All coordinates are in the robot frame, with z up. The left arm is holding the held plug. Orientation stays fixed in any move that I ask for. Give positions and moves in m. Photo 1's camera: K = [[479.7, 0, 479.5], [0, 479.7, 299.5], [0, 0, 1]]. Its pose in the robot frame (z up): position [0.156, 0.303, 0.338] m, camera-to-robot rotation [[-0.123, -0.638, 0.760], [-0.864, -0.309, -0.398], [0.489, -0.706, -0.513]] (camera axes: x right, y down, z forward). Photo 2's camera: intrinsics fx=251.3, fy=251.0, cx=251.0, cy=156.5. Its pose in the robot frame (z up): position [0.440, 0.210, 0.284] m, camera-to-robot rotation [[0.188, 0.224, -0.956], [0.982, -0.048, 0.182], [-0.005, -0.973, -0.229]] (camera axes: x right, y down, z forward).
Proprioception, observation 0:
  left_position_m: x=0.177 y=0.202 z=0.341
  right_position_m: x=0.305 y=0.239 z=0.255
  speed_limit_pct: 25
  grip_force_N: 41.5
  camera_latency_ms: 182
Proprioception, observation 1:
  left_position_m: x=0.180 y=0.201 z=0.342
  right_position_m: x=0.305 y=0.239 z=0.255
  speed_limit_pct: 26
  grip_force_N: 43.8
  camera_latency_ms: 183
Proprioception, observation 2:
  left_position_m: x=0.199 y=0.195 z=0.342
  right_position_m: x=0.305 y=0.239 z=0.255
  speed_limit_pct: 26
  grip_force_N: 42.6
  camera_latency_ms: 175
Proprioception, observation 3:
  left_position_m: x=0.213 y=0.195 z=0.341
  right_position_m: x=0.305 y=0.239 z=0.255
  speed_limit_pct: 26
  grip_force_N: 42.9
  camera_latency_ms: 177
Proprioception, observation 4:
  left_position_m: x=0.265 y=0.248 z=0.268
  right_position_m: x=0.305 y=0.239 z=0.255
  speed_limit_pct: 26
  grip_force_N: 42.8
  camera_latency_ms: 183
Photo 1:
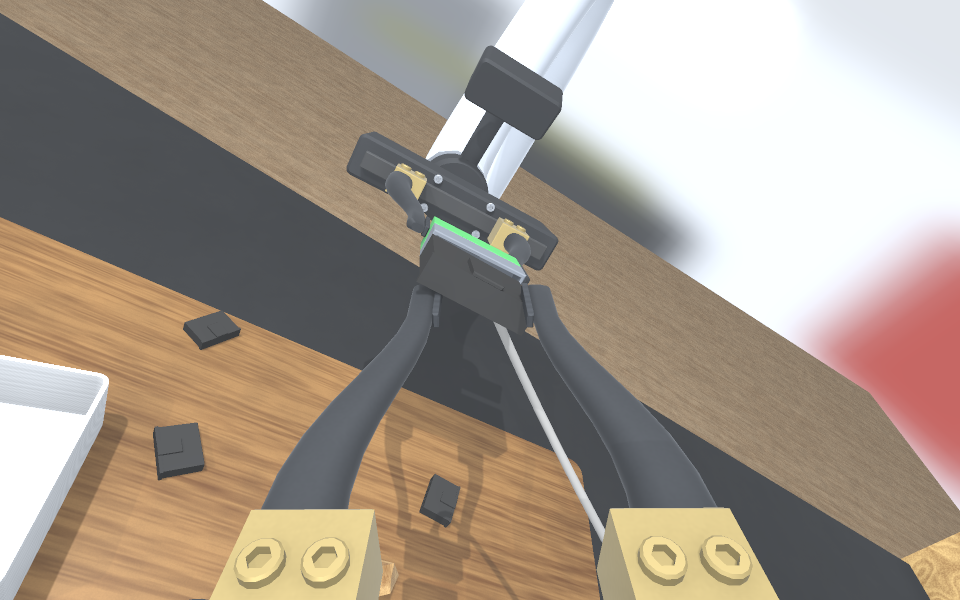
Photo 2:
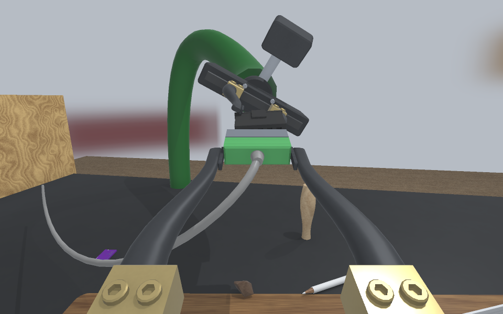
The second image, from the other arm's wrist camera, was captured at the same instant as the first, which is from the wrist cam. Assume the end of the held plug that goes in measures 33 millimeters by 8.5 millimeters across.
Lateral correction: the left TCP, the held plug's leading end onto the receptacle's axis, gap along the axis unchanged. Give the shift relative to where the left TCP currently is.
x=-0.001 y=-0.003 z=-0.001
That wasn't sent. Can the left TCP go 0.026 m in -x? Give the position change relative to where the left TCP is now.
x=-0.026 y=0.000 z=0.000
